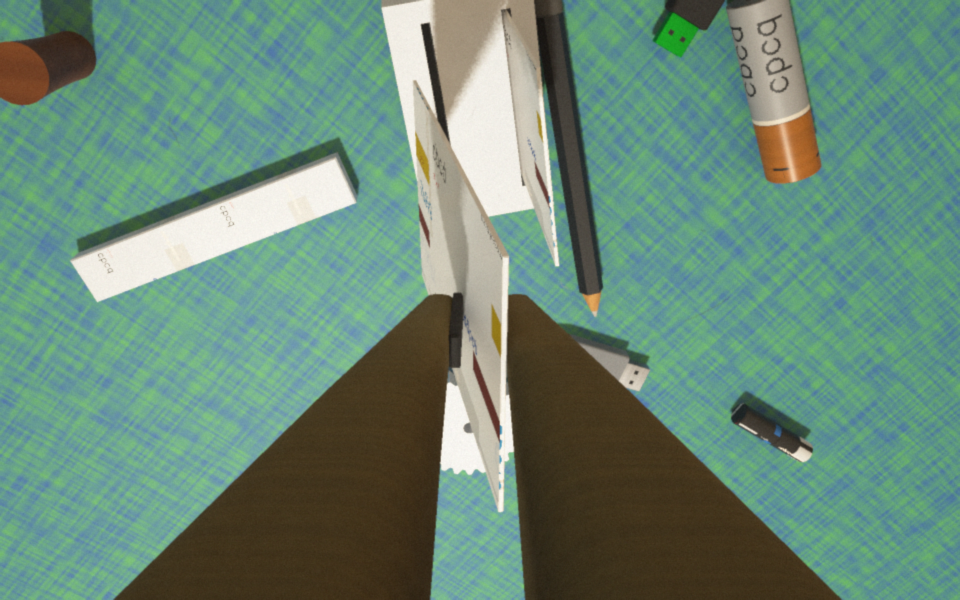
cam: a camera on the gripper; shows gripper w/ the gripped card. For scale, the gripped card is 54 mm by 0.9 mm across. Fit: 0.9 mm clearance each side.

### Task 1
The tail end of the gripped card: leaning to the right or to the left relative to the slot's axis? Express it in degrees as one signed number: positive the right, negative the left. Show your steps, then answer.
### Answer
Tip at (419, 184)
50 mm back along its center line: (458, 285)
If it were straight, that would be at (430, 291)
The difference has a component of 28.6 px to the right
At about 4.95 px/mm, that's 28.6 / 4.95 = 5.8 mm
Its tail end leans asin(5.8 / 50) = 7° that way, so its tip points to the left
Answer: 7
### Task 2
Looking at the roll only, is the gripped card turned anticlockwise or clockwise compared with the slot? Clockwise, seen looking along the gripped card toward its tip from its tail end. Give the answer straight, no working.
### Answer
clockwise
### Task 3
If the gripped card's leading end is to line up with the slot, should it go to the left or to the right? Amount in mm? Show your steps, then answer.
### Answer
Tip at (419, 184), slot at (441, 116)
Gap along the axis ≈ 43.0 mm
Pushed straight in, it lands at (412, 123)
Its miss has a component of 29.5 px to the left
Scale that way ≈ 3.31 px/mm
Offset = 29.5 / 3.31 = 8.9 mm
Answer: right, 8.9 mm
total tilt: 7°
